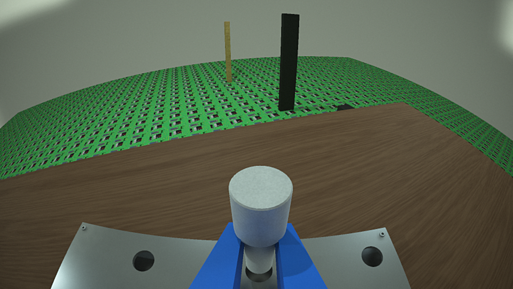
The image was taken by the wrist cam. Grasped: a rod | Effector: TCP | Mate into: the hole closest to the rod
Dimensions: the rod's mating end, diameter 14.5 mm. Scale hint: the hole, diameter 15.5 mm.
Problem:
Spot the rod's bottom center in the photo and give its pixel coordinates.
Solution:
(259, 262)
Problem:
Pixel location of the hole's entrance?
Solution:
(258, 270)
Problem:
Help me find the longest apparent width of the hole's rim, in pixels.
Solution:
27
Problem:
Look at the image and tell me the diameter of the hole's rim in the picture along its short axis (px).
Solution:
24
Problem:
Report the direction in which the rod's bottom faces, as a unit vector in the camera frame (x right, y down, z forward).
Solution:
[0.00, 0.84, 0.54]
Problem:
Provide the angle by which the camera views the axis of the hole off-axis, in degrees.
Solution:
23
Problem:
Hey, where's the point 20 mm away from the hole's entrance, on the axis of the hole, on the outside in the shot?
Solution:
(259, 254)
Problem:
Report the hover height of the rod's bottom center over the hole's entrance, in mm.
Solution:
7.5
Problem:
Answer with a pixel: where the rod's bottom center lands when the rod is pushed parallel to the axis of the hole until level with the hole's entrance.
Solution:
(259, 267)
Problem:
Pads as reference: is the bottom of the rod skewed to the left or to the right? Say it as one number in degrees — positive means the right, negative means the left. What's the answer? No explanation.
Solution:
0
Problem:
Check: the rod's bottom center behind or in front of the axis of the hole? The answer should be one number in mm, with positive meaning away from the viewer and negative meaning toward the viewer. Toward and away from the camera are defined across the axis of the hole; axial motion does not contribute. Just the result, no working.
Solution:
1.8
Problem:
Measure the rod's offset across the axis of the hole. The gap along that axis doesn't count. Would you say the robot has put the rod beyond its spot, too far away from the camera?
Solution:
Yes
